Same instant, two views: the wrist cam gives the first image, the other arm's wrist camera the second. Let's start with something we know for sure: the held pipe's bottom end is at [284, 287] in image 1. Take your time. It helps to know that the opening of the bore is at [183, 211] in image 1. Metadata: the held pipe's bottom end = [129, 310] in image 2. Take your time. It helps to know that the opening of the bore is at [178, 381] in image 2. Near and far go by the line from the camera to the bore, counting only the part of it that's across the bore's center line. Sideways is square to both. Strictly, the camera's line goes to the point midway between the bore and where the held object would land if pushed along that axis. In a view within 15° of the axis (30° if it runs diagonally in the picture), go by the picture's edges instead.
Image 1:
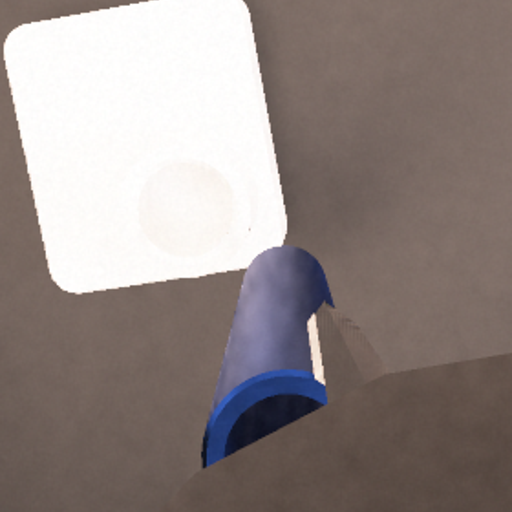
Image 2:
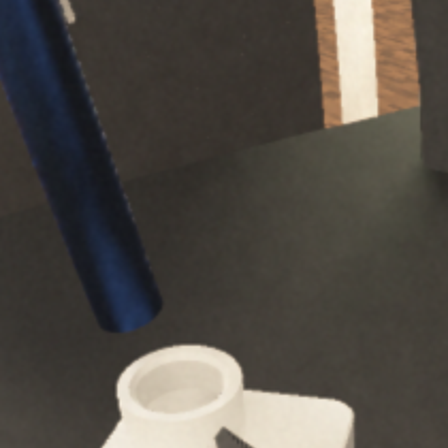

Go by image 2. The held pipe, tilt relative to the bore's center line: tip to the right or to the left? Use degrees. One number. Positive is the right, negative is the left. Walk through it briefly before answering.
Tip at [129, 310]
50 mm back along its center line: [84, 191]
If it were straight, that would be at [105, 183]
The difference has a component of 21.8 px to the left
At about 3.01 px/mm, that's 21.8 / 3.01 = 7.2 mm
Its rear end leans asin(7.2 / 50) = 8° that way, so its tip points to the right
So: 8
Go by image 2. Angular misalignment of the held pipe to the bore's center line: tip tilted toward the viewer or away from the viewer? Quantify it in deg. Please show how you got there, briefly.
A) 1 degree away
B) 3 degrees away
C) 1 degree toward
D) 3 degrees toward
Tip at [129, 310]
50 mm back along its center line: [84, 191]
If it were straight, that would be at [105, 183]
The difference has a component of 2.4 px toward the viewer
At about 1.11 px/mm, that's 2.4 / 1.11 = 2.2 mm
Its rear end leans asin(2.2 / 50) = 3° that way, so its tip points away from the viewer
So: B
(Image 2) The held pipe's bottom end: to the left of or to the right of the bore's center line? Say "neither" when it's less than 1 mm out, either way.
left
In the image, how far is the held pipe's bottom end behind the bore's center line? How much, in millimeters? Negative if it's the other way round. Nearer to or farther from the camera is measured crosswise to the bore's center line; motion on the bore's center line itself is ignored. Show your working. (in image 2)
Image 2: tip at [129, 310], bore at [178, 381]
Image 1: tip at [284, 287], bore at [183, 211]
Let g be the gap along the axis, d the offset away from image 2's camera, and s the offset to the right in image 2
s ≈ -12.3 mm
In image 2 it looks 27.8 mm out along the axis: 0.81 g + 0.59 d + 0.02 s = 27.8
In image 1 it looks 37.1 mm across the axis (right is positive): 0.99 d - 0.17 s = 37.1
Solving: g = 8.9 mm, d = 35.4 mm
So: 35.4
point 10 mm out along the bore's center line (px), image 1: [176, 219]
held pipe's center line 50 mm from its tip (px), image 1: [285, 325]
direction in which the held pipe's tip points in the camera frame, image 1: [0.00, 0.00, 1.00]
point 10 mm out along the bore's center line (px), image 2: [174, 356]
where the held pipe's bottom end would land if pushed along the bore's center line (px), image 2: [133, 331]
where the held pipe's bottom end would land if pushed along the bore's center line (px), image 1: [287, 278]
